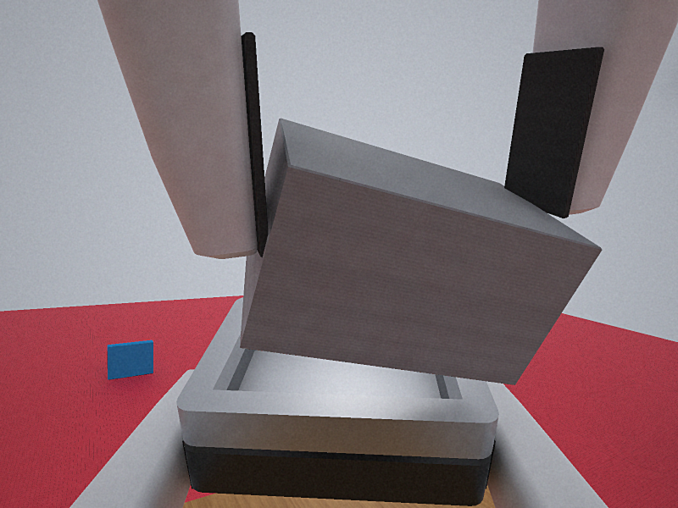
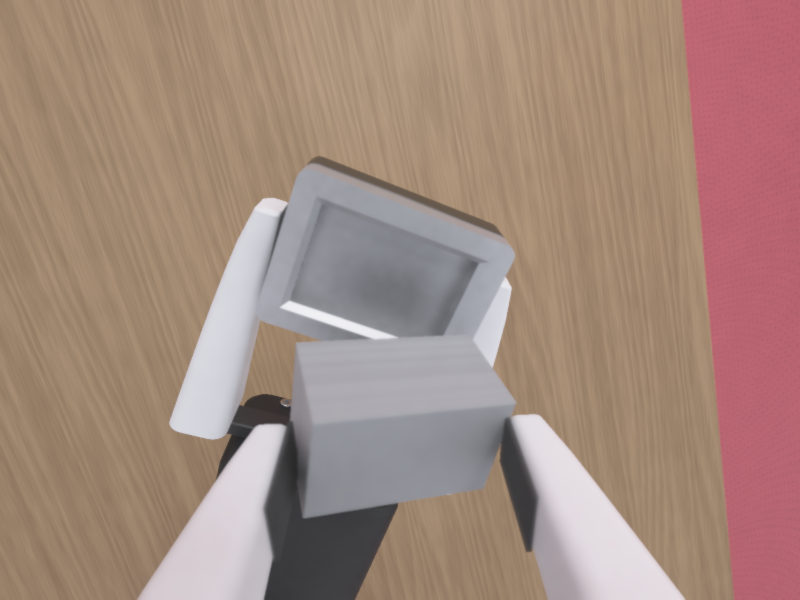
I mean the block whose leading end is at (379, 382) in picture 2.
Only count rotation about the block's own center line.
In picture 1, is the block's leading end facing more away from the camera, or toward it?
away
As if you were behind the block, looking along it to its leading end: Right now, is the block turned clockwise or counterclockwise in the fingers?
clockwise
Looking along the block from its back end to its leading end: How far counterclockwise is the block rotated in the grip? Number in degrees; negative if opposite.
-11
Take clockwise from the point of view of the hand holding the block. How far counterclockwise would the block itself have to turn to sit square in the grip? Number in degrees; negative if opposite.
+11
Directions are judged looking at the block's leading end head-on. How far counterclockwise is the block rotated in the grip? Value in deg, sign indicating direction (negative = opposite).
+11
